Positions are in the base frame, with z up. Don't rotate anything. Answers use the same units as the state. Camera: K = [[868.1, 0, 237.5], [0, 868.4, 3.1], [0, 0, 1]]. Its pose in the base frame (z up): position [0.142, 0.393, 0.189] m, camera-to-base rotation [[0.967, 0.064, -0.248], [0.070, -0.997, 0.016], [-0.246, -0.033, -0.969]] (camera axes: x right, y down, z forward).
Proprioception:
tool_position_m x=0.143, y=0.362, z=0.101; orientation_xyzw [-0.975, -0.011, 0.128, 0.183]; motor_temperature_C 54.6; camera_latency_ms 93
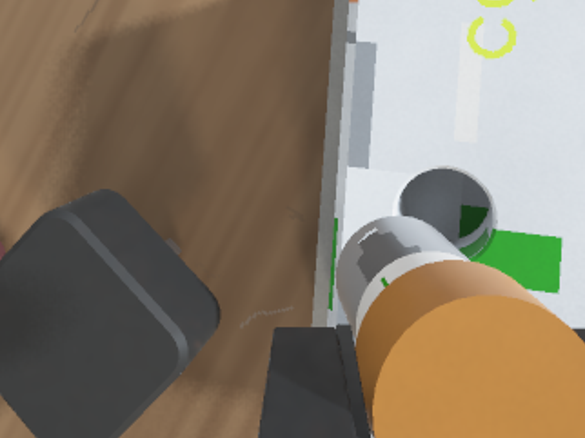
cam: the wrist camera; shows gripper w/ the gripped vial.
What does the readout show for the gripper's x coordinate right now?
0.143 m

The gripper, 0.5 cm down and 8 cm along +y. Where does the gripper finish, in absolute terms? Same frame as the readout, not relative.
x=0.143, y=0.442, z=0.096
